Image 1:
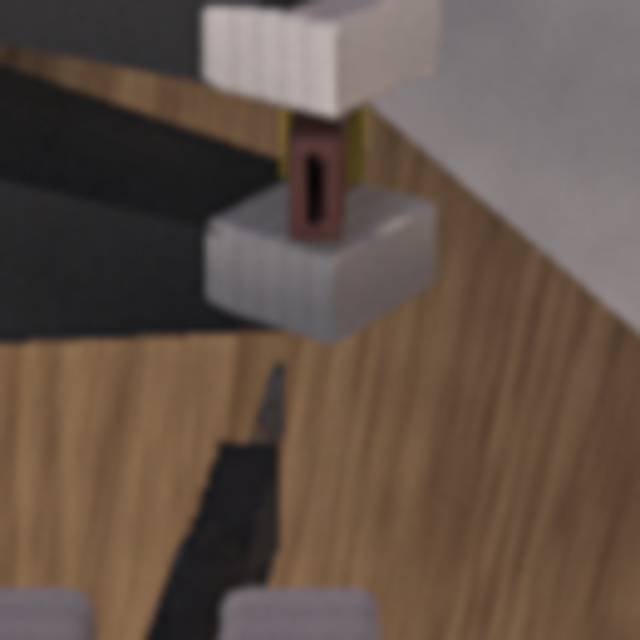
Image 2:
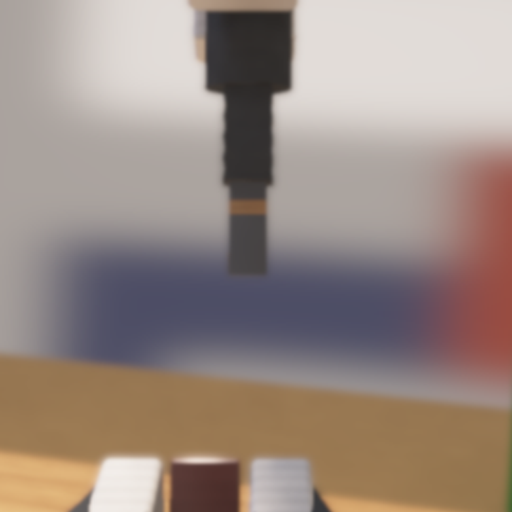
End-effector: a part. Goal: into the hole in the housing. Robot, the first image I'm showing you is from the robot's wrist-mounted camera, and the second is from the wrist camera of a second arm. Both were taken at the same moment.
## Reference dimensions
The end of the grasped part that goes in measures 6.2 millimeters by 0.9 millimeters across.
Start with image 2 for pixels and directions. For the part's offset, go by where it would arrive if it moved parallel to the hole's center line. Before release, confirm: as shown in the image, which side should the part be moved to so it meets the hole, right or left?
Left

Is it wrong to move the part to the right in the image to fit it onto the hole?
Yes

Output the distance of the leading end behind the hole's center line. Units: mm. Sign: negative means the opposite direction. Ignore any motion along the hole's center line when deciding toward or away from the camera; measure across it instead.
-1.6

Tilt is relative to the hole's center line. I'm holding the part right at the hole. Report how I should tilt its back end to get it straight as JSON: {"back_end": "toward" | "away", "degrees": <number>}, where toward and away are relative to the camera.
{"back_end": "away", "degrees": 4}

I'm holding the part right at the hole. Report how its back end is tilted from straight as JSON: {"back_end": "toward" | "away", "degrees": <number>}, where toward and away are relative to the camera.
{"back_end": "toward", "degrees": 4}

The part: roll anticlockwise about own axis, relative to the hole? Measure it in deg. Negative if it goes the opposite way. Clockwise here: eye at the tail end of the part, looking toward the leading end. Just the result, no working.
0

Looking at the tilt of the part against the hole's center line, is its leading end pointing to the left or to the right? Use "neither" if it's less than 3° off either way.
neither

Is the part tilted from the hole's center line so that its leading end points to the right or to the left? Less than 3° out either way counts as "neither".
neither

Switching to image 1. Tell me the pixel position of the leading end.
(279, 395)

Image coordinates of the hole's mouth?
(314, 190)

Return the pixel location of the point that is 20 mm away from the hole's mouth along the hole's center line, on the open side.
(301, 285)

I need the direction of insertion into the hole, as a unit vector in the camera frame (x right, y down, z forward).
[0.06, -0.27, 0.96]

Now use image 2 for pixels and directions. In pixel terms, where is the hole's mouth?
(206, 458)

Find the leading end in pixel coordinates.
(247, 275)

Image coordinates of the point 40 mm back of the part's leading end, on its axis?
(248, 37)

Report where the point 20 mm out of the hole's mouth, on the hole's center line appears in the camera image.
(209, 323)

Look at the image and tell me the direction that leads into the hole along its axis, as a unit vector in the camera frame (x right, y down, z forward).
[0.00, 0.96, -0.29]

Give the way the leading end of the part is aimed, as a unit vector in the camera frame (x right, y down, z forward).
[0.00, 0.98, -0.21]

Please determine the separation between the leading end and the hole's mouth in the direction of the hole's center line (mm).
27.3 mm

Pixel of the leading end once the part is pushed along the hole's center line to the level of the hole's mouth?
(246, 458)

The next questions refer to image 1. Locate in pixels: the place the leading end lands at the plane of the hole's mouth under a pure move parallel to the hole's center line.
(299, 251)

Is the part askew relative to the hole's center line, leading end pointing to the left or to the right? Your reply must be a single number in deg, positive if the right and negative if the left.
4

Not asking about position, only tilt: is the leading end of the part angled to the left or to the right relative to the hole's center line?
right
